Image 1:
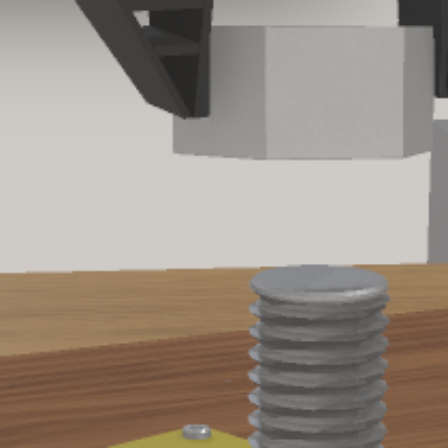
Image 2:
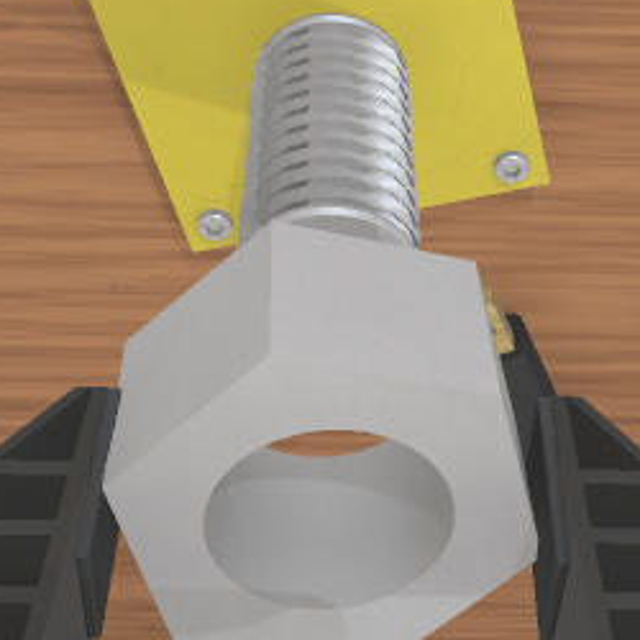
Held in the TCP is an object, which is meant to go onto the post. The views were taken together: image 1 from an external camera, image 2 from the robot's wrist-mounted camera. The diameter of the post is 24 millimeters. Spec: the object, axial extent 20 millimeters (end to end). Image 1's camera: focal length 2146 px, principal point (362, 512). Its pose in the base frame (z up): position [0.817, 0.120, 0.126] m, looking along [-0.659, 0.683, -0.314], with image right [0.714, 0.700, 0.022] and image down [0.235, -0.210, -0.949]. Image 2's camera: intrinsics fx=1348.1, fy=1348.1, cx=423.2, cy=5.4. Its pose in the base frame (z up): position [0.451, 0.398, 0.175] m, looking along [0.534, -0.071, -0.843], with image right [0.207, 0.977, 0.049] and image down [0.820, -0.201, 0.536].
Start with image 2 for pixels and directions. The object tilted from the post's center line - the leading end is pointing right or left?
Left
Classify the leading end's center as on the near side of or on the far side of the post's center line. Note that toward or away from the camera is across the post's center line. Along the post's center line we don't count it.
Near side
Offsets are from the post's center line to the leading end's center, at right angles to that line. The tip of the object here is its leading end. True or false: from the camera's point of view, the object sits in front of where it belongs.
True
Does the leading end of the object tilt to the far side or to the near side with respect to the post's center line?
Far side
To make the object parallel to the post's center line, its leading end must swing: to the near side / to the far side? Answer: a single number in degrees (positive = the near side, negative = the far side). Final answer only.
5.1
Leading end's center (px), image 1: (305, 152)
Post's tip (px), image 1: (319, 278)
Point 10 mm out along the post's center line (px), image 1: (320, 218)
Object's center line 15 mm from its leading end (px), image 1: (305, 59)
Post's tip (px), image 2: (329, 280)
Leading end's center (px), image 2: (325, 376)
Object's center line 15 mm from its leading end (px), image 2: (328, 480)
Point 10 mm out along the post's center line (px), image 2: (328, 340)
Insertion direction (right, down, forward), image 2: [-0.05, -0.54, 0.84]
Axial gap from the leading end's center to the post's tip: 20.2 mm
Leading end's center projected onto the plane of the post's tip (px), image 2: (327, 250)
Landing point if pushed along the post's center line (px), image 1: (303, 272)
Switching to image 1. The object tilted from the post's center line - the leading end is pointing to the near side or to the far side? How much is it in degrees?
5.4° to the near side
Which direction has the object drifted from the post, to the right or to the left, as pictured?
It has drifted to the left.
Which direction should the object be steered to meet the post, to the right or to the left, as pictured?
It should be steered to the right.
